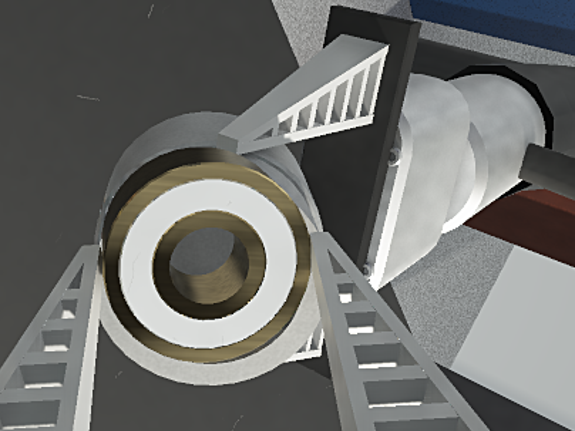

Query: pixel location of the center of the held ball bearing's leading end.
(198, 241)

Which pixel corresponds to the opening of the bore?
(211, 285)

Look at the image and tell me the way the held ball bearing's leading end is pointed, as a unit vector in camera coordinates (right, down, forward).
[-0.16, -0.23, 0.96]

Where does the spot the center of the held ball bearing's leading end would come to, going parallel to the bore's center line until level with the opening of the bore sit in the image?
(198, 233)

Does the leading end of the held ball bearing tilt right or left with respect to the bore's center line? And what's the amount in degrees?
left, 8°

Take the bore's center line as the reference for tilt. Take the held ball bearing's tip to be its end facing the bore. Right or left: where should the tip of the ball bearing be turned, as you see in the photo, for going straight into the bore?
right

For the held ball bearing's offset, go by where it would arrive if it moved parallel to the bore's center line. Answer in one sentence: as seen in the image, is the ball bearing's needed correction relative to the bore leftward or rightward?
Its needed correction is rightward.

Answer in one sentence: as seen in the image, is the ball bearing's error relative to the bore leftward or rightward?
Its error is leftward.

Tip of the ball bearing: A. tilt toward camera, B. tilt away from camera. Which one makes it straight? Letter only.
A

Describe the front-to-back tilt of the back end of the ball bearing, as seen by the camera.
Leaning toward the camera

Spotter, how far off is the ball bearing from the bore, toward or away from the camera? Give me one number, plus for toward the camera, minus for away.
+12 mm
